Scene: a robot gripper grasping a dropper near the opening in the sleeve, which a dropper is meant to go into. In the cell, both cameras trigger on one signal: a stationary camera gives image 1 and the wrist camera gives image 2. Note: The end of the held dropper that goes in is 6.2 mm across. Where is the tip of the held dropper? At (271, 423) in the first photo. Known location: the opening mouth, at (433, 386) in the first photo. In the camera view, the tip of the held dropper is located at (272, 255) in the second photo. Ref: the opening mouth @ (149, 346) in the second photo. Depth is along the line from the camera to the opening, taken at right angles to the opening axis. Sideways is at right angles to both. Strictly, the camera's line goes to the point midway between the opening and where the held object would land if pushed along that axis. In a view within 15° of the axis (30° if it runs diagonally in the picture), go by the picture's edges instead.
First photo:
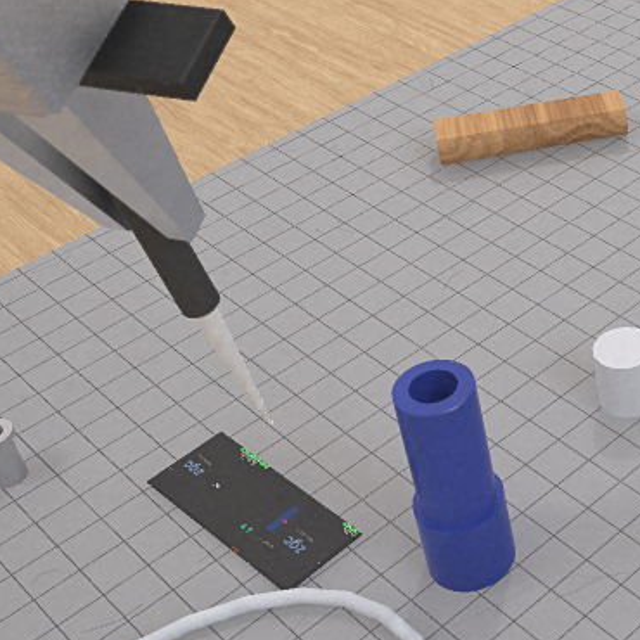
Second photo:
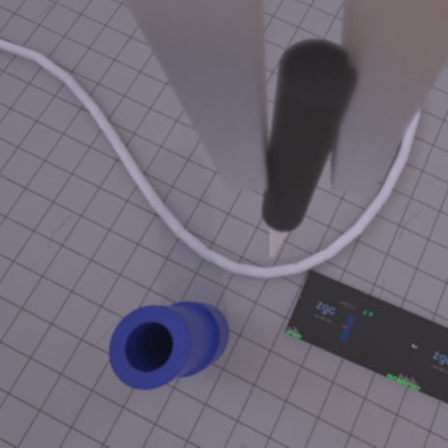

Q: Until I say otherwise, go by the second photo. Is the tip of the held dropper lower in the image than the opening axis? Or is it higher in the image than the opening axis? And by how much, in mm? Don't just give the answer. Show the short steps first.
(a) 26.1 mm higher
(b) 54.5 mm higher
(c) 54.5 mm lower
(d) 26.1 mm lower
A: Tip at (272, 255), opening at (149, 346)
Gap along the axis ≈ 2.3 mm
Pushed straight in, it lands at (272, 256)
Its miss has a component of 90.5 px up in the image
Scale that way ≈ 3.47 px/mm
Offset = 90.5 / 3.47 = 26.1 mm
Final answer: a
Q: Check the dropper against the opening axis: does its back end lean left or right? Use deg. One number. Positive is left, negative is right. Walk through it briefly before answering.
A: Tip at (272, 255)
50 mm back along its center line: (285, 203)
If it were straight, that would be at (260, 228)
The difference has a component of 23.9 px right
At about 4.76 px/mm, that's 23.9 / 4.76 = 5.0 mm
Its back end leans asin(5.0 / 50) = 6° that way, so its tip points left
Final answer: -6
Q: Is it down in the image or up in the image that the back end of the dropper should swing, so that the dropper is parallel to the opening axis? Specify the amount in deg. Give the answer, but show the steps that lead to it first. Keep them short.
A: Tip at (272, 255)
50 mm back along its center line: (285, 203)
If it were straight, that would be at (260, 228)
The difference has a component of 25.7 px up in the image
At about 4.69 px/mm, that's 25.7 / 4.69 = 5.5 mm
Its back end leans asin(5.5 / 50) = 6° that way, so its tip points down in the image
Final answer: 6° down
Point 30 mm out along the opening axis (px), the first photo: (414, 303)
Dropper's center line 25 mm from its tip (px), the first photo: (233, 359)
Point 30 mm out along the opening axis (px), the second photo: (111, 355)
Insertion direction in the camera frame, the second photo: [-0.05, 0.30, 0.95]
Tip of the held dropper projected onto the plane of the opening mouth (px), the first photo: (273, 429)
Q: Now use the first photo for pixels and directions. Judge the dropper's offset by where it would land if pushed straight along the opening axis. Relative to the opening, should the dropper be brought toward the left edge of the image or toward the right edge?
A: It should be brought toward the right edge.
